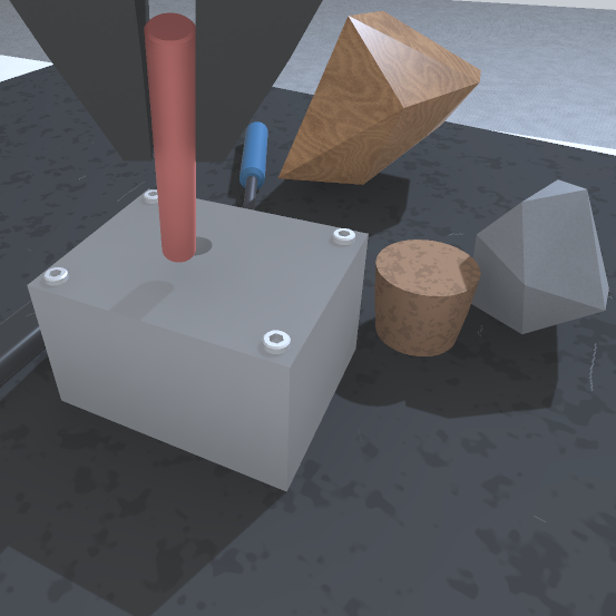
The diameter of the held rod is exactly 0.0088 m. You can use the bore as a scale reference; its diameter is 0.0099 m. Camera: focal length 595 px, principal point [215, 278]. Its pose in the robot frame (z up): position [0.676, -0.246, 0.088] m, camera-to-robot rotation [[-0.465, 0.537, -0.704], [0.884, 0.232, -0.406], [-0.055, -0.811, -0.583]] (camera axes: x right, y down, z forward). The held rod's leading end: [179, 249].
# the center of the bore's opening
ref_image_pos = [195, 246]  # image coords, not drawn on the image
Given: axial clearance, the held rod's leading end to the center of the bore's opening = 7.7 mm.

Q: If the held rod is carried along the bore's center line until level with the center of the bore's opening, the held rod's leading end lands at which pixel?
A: [181, 273]
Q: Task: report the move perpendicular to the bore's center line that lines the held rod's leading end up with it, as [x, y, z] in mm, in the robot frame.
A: [-13.4, -3.5, 0.0]
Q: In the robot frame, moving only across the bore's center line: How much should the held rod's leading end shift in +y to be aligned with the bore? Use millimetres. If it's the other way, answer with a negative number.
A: -3.5
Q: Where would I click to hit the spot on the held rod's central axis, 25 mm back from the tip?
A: [176, 184]
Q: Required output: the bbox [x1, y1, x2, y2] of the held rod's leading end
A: [164, 237, 193, 261]
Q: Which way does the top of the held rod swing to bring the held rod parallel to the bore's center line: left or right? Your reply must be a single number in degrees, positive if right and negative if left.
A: -3
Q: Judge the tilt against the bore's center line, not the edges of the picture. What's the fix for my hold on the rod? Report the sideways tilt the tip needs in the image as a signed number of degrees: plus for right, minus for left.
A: 3°
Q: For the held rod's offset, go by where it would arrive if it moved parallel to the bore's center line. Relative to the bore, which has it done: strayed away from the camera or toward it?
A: toward
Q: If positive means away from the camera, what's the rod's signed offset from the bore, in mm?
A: -13.1 mm
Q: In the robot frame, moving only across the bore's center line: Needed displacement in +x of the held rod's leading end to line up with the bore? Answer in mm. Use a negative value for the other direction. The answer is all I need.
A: -13.4
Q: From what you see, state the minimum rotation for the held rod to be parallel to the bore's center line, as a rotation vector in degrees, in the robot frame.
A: [14, -17, 0]
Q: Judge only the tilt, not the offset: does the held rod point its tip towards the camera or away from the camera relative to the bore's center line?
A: Away
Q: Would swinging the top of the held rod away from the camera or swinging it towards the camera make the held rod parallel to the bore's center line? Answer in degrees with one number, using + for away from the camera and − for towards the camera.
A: +22
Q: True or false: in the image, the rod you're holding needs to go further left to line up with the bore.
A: False
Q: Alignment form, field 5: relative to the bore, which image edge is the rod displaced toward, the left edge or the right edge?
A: Left edge
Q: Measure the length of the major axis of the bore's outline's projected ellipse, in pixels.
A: 35
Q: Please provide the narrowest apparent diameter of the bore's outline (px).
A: 19
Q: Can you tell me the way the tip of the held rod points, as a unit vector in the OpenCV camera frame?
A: [-0.03, 0.54, 0.84]
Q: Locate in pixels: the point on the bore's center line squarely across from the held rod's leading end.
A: [192, 222]
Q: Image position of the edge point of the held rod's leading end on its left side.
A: [164, 250]
